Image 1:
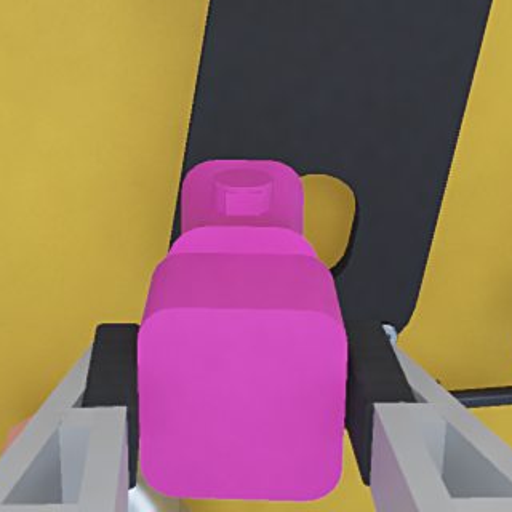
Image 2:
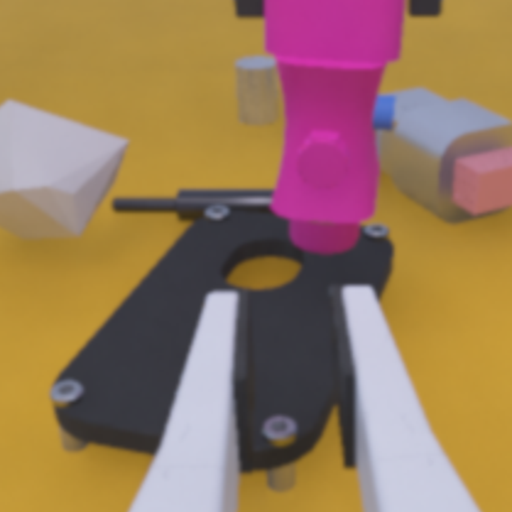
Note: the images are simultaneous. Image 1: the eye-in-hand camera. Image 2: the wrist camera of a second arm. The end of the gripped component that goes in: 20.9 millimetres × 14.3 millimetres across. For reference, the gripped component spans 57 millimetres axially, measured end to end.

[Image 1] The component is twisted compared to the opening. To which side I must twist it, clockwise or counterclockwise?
Clockwise
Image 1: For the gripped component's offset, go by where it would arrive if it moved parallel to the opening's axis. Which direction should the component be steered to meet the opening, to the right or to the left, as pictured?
It should be steered to the right.
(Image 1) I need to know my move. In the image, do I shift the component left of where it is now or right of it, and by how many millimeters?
Right of it, 13 mm
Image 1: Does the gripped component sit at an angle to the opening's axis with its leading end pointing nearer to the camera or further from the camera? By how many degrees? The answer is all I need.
1° further
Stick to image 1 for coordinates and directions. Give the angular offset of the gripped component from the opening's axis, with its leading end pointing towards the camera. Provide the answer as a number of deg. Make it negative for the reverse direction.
-1
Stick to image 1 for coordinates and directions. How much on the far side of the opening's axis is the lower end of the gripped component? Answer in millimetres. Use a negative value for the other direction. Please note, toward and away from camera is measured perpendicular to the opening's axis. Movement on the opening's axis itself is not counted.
-8
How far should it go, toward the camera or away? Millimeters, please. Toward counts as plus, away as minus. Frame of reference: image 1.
-8 mm
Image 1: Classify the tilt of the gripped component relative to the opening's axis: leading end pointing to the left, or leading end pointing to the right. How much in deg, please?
3° right
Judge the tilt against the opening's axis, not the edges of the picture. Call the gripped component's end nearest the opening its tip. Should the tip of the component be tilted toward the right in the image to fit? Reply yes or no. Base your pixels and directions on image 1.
no
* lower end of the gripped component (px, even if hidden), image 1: x=241, y=231
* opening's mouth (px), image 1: x=312, y=231
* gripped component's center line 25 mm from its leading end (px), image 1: x=241, y=291
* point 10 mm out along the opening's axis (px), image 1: x=318, y=252
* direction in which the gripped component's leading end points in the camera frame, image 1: [0.06, -0.26, 0.96]
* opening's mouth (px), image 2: x=263, y=262
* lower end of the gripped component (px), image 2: x=325, y=231
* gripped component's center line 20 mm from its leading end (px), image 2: x=330, y=142
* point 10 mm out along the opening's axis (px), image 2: x=262, y=222
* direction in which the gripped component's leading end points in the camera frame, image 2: [-0.03, 0.84, 0.54]
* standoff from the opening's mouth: 11 mm
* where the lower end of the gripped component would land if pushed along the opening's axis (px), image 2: x=325, y=275
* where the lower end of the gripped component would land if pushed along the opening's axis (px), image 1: x=239, y=210
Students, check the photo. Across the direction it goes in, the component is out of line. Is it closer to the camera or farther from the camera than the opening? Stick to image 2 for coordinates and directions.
Closer
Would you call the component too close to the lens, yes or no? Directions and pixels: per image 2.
Yes
